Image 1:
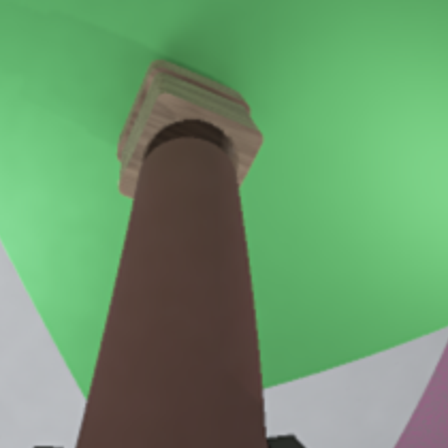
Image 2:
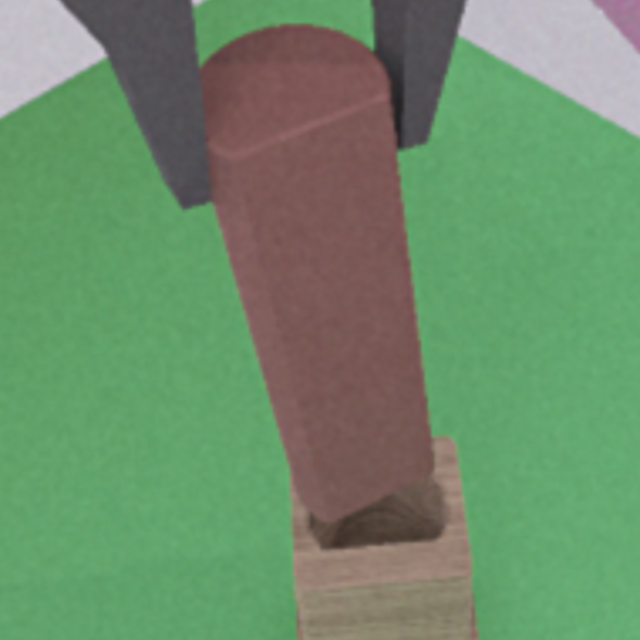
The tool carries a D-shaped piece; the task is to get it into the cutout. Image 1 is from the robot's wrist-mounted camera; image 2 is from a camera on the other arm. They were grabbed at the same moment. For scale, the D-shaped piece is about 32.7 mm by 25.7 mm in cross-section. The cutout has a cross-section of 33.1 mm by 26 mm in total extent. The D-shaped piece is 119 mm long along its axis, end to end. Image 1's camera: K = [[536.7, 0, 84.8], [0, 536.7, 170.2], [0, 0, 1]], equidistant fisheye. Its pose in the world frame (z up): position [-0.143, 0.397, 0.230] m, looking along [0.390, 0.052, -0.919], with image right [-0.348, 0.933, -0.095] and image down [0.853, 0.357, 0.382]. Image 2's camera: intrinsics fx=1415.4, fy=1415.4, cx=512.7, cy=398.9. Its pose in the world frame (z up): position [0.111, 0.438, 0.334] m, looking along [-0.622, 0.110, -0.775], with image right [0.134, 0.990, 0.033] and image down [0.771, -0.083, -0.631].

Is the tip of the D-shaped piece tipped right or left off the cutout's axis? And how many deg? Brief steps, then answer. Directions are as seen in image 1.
Tip at (187, 183)
50 mm back along its center line: (184, 275)
If it were straight, that would be at (203, 266)
The difference has a component of 20.6 px left
At about 4.09 px/mm, that's 20.6 / 4.09 = 5.0 mm
Its tail end leans asin(5.0 / 50) = 6° that way, so its tip points right
So: right, 6°

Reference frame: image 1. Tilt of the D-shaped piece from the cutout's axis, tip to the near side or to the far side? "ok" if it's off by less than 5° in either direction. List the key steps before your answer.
If it were straight, the D-shaped piece would be seen about 24° from end-on
It's seen about 27° from end-on
Its tail end leans 27 - 24 = 3° to the far side, so its tip points to the near side
So: ok

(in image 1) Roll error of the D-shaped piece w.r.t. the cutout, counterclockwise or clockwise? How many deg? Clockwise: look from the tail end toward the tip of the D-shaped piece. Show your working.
Across its tip, its midline runs from (140, 181) to (234, 185)
Matched to the cutout, that would run from (144, 165) to (229, 201)
So it's rolled about 22° counterclockwise
So: counterclockwise, 22°
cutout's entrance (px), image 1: (190, 164)
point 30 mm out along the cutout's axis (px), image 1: (199, 200)
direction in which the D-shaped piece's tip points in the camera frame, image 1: [0.18, -0.43, 0.88]
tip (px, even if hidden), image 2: (364, 469)
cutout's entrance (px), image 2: (377, 509)
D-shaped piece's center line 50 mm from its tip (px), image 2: (338, 341)
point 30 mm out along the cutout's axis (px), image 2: (372, 433)
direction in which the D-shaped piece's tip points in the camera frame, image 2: [0.02, 0.56, 0.83]
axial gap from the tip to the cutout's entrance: 17.7 mm
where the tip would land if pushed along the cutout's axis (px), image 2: (367, 512)
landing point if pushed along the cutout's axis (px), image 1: (183, 163)
